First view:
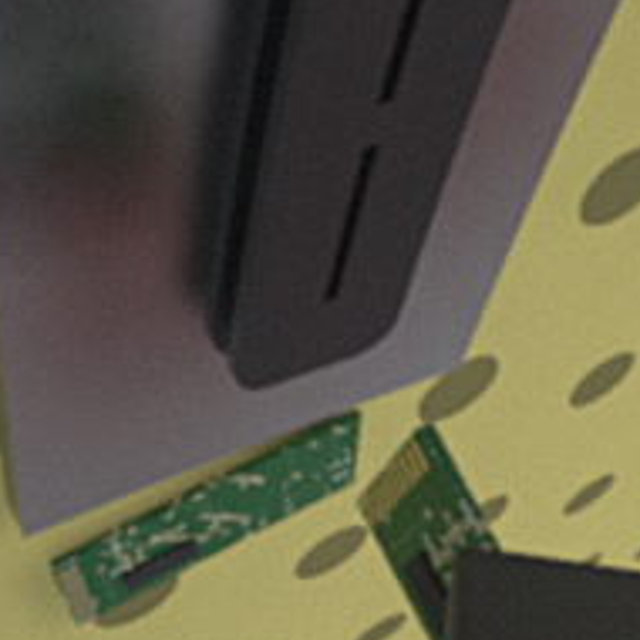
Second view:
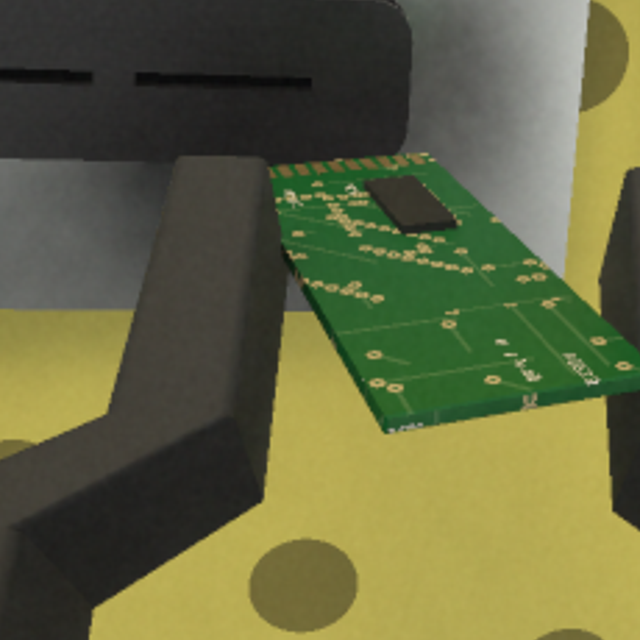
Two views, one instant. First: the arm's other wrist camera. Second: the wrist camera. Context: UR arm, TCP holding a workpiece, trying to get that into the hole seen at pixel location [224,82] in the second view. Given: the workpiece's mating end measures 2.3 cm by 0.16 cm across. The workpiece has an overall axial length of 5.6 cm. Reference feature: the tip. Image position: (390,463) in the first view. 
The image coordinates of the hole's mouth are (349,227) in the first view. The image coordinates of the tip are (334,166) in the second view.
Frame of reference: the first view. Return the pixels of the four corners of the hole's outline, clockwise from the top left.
(364,147), (380,143), (337,298), (323,302)
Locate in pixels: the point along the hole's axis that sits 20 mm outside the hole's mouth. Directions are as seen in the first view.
(449,358)
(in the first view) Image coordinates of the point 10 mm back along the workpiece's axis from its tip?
(433,544)
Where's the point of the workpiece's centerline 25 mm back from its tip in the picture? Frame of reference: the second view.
(400,247)
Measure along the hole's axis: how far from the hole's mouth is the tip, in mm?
21 mm
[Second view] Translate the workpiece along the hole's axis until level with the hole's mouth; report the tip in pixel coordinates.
(331,115)
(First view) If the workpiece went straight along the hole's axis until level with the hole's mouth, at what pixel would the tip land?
(294,326)
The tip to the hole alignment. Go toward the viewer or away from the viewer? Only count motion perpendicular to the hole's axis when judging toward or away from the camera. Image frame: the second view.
toward
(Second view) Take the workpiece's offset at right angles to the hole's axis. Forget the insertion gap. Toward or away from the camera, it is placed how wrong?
Too far away from the camera
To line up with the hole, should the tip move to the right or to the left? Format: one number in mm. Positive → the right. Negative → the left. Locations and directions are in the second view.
-15
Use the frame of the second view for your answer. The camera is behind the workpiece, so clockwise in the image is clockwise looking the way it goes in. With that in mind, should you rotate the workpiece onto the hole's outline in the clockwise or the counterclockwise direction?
Rotate it in the clockwise direction.
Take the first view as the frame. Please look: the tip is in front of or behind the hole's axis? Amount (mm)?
10 mm behind
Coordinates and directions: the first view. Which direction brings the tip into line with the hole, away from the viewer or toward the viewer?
toward
